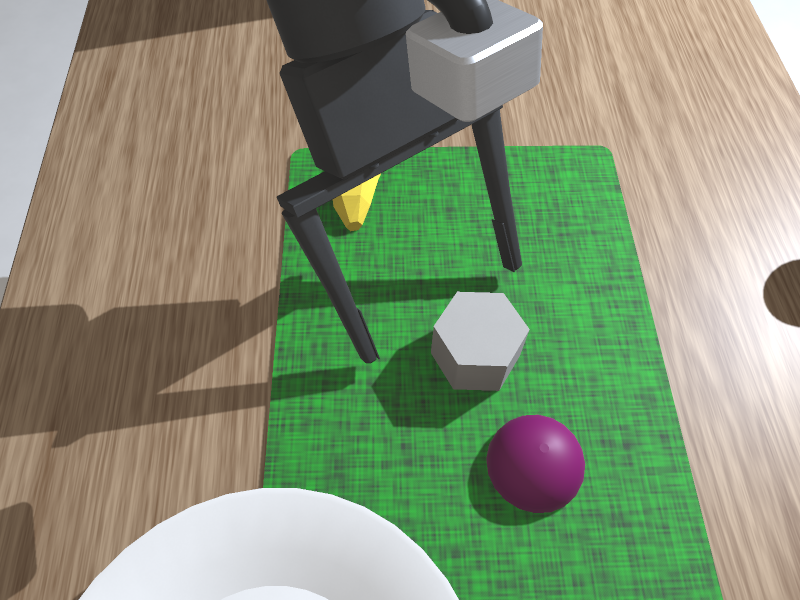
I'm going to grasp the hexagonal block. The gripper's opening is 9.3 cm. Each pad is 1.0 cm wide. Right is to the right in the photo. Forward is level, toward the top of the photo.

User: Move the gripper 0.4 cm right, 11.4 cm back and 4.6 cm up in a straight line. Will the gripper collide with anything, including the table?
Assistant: Yes.
